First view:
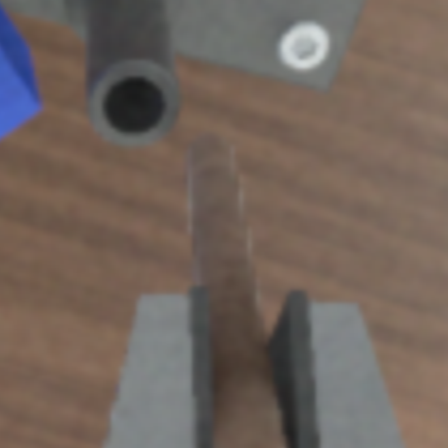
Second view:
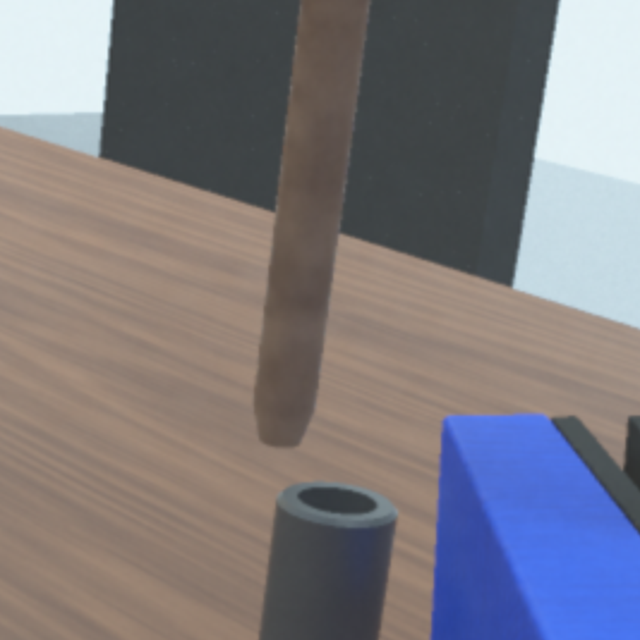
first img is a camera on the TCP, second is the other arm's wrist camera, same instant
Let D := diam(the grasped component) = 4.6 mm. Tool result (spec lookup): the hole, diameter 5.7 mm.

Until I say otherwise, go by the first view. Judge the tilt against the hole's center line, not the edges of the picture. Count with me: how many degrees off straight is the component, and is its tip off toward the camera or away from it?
4 degrees, away from the camera.
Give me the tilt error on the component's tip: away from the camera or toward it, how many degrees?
Away from the camera, 4°
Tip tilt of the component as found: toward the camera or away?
As found, the tip is tilted 4° away from the camera.
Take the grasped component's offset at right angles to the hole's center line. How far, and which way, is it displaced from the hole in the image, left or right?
6.2 mm right
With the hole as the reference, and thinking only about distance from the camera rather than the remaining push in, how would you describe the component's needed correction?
Closer to the camera
